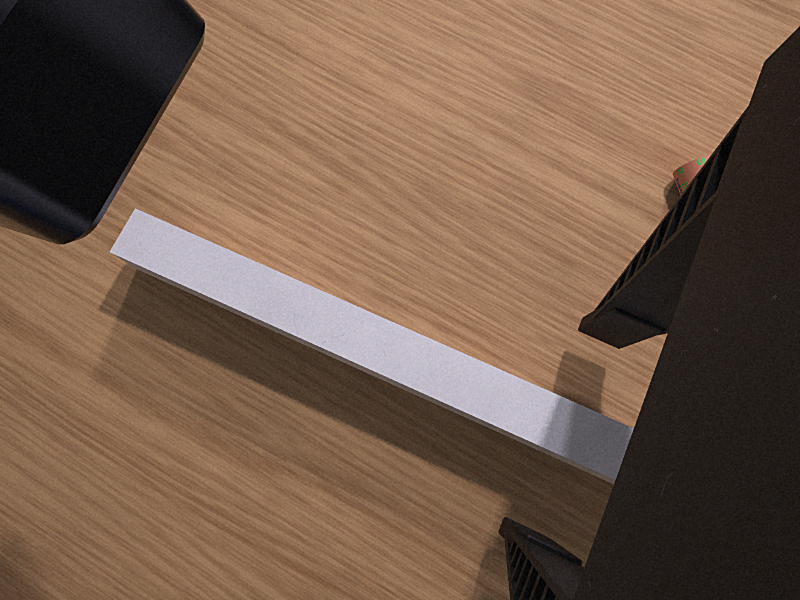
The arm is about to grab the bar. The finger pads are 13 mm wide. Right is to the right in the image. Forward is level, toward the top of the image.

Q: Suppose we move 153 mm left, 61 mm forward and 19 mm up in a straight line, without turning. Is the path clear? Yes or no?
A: Yes
